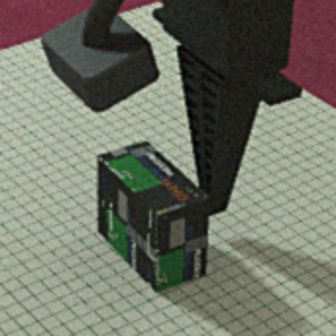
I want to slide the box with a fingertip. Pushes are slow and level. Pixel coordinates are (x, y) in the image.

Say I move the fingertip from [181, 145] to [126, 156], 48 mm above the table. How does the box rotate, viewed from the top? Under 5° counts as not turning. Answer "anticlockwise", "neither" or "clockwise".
anticlockwise
